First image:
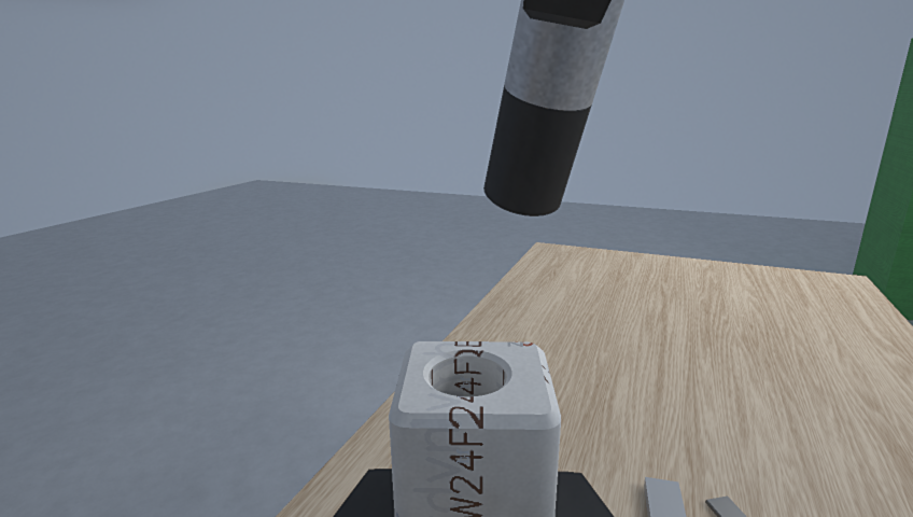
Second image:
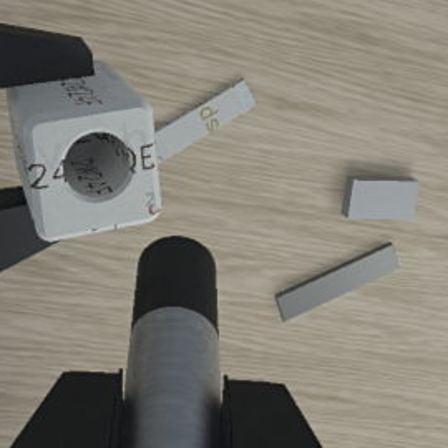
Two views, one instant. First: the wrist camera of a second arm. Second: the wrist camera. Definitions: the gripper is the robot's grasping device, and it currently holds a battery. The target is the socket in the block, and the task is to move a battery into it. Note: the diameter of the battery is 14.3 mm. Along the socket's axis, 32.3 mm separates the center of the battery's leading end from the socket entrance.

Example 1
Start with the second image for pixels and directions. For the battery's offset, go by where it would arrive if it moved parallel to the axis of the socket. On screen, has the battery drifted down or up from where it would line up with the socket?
Down

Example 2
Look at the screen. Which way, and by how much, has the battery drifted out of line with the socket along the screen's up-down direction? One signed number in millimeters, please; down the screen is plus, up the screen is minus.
+9.2 mm

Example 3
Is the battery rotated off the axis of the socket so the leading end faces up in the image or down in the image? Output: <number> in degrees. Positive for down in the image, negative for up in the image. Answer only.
-11

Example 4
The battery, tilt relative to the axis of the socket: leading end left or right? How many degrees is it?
18 degrees right

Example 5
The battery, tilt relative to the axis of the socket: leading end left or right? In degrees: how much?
18 degrees right

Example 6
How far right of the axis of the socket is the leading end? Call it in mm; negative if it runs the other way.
8.0

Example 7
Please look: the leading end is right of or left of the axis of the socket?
right
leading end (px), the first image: [521, 195]
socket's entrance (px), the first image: [467, 371]
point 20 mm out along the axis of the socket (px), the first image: [467, 272]
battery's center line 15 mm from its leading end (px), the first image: [541, 117]
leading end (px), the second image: [176, 267]
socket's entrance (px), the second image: [98, 166]
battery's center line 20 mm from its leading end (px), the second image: [174, 346]
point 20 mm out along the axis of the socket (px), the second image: [118, 199]
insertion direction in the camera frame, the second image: [-0.25, -0.18, 0.95]
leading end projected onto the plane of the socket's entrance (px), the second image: [133, 202]
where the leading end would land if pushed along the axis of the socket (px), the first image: [516, 353]
